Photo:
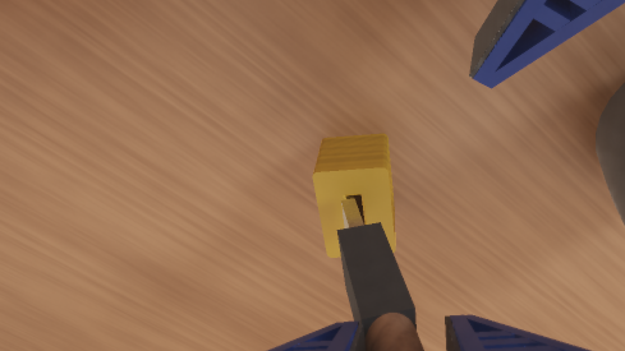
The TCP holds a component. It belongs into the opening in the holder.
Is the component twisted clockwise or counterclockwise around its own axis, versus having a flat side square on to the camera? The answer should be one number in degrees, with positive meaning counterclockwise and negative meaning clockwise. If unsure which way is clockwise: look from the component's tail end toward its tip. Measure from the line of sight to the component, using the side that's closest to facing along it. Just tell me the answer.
-9
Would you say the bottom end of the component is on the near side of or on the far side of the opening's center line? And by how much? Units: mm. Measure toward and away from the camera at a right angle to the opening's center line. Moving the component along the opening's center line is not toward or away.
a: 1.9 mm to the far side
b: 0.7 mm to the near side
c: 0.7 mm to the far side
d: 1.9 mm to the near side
d
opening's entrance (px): (356, 215)
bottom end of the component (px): (349, 216)
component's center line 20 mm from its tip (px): (364, 261)
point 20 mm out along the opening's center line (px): (351, 259)
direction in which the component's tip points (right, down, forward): [-0.25, -0.56, 0.79]
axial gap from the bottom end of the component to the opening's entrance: 4.2 mm
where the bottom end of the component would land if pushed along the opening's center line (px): (350, 208)
